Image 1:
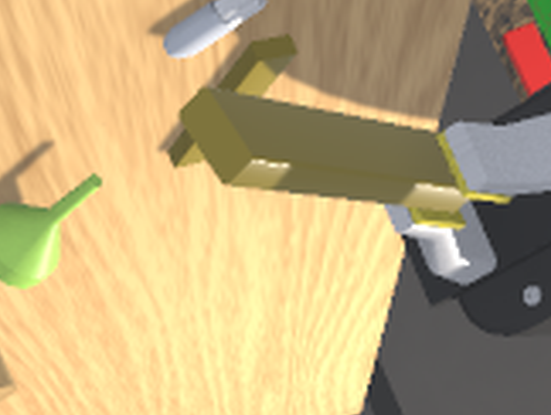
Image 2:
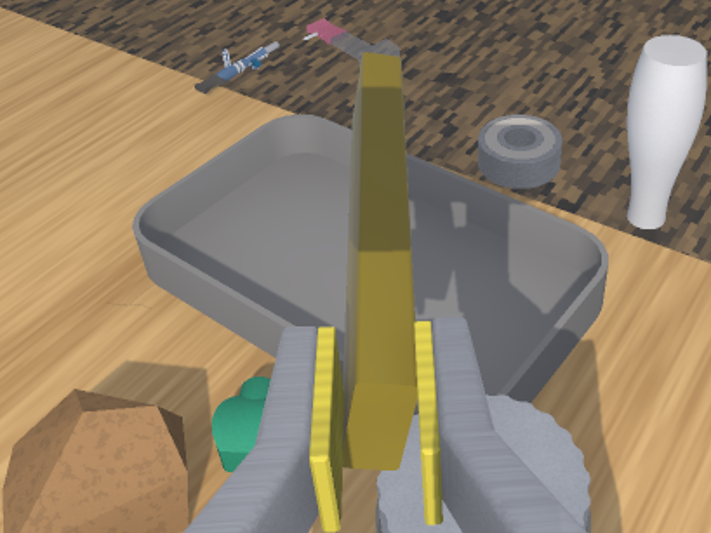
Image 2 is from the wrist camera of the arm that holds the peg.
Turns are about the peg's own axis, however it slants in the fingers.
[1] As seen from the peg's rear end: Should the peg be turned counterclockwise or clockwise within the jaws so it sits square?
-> Counterclockwise
